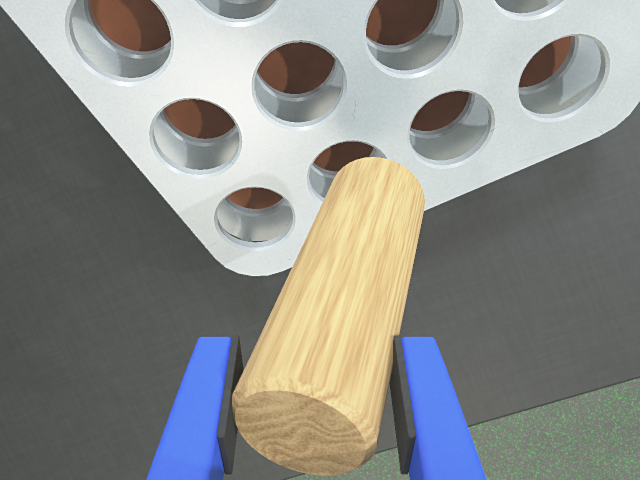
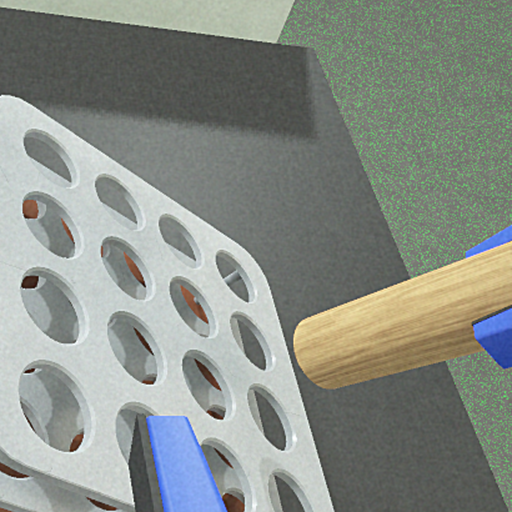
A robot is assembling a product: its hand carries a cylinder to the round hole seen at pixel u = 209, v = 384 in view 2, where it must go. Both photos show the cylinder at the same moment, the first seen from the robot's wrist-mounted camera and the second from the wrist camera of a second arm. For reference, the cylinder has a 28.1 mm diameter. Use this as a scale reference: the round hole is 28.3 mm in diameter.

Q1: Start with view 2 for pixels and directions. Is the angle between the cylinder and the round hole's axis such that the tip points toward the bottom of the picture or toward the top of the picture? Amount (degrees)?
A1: Up, 7 degrees
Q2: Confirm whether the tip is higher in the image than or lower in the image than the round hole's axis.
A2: Lower
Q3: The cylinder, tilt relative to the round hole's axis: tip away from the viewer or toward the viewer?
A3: Away
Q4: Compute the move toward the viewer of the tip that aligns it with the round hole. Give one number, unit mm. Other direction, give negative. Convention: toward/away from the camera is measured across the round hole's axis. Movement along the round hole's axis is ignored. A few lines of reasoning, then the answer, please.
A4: View 2: tip at (318, 353), round hole at (209, 384)
View 1: tip at (377, 196), round hole at (299, 88)
Let g be the gap along the axis, d the offset away from view 2's camera, and s the offset downward in view 2
s ≈ 8.6 mm
In view 2 it looks 41.1 mm out along the axis: 0.87 g + 0.49 d - 0.01 s = 41.1
In view 1 it looks 18.5 mm across the axis (right is positive): 0.83 d - 0.56 s = 18.5
Solving: g = 31.5 mm, d = 28.1 mm
Answer: 28.1
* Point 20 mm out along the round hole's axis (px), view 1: (303, 117)
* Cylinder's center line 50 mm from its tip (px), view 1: (339, 313)
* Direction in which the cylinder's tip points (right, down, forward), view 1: [0.26, -0.58, 0.77]
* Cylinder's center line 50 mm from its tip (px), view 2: (441, 315)
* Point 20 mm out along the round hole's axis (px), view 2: (252, 361)
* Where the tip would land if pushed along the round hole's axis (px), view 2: (251, 388)
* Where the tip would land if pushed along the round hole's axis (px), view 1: (362, 143)
